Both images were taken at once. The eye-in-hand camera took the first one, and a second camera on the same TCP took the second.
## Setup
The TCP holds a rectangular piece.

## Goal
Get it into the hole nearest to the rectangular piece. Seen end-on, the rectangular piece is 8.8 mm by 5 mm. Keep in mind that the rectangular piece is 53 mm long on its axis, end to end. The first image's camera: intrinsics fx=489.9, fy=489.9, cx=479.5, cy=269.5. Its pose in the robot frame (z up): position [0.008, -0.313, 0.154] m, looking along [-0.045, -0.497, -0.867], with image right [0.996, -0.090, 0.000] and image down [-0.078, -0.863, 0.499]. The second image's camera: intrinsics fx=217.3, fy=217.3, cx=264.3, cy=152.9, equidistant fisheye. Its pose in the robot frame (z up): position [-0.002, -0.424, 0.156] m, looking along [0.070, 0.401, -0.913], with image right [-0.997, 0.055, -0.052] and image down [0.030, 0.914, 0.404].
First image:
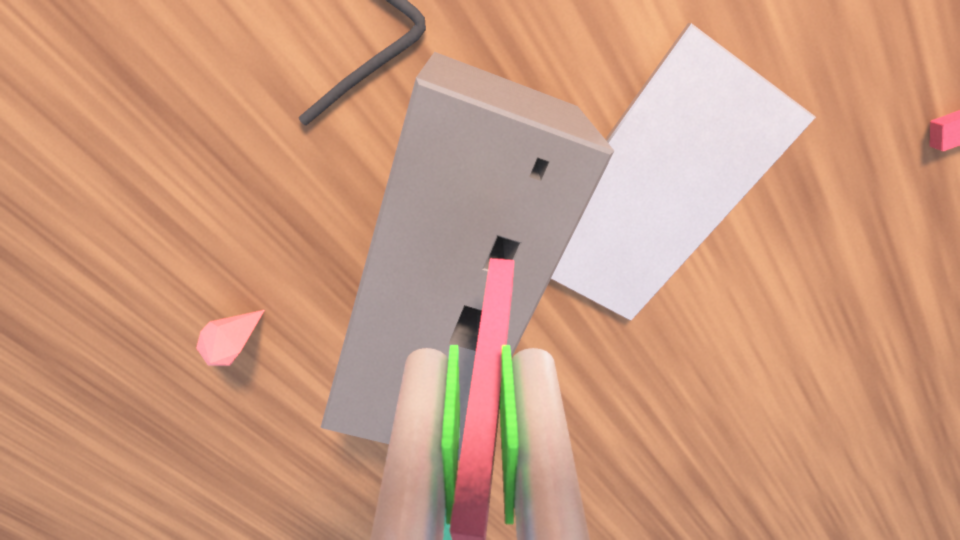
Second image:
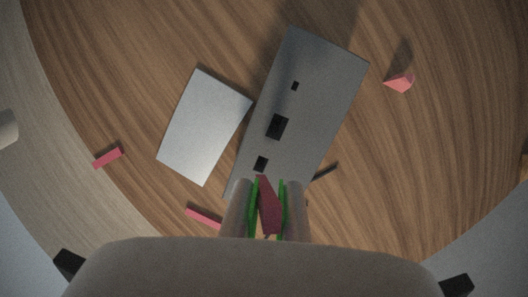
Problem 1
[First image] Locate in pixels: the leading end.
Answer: (501, 272)

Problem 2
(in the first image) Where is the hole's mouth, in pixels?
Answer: (501, 256)

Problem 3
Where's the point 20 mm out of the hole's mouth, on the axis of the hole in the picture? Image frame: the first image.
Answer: (505, 301)

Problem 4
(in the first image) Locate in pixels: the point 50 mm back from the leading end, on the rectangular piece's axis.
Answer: (470, 522)

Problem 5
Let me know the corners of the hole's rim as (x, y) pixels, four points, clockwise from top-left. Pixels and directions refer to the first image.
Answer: (497, 236), (520, 243), (505, 275), (483, 268)

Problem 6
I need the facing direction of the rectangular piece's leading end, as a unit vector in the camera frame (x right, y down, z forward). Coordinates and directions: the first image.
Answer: [0.13, -0.76, 0.63]

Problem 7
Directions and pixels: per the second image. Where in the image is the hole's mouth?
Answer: (260, 164)

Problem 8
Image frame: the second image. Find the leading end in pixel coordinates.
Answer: (259, 182)

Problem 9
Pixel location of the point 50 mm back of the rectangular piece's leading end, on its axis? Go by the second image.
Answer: (271, 217)

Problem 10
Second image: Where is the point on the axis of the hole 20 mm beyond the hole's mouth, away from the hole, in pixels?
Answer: (257, 183)

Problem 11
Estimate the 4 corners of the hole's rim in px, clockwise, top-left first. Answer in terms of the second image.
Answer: (258, 155), (268, 159), (262, 173), (252, 169)

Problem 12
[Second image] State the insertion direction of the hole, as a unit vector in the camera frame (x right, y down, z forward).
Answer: [0.05, -0.40, 0.91]

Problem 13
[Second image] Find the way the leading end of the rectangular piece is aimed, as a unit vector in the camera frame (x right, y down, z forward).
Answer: [-0.09, -0.07, 0.99]

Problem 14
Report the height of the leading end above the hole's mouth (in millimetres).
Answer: 13.6 mm

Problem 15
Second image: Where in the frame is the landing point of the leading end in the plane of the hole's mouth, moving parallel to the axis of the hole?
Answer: (261, 170)

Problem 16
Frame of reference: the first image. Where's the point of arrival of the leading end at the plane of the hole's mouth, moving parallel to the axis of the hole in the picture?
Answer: (499, 243)

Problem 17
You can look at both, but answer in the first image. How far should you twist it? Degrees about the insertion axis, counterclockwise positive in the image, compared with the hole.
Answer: -20

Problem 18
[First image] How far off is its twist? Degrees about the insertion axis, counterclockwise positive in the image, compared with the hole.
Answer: +20

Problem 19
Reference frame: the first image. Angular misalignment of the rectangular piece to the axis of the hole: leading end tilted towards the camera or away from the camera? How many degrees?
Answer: towards, 20°

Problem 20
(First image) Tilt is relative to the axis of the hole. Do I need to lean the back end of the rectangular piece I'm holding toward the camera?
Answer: Yes.

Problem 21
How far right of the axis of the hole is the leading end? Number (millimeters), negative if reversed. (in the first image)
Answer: -0.3

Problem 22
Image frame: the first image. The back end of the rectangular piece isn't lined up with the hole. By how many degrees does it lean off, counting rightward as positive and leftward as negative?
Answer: -9°

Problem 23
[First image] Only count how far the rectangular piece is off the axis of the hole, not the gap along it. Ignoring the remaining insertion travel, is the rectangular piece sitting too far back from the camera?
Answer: No.

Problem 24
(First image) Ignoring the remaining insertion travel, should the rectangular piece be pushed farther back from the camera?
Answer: Yes.

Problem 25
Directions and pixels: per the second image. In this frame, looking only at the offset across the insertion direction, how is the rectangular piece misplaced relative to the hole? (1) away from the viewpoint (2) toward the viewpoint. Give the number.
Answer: 1
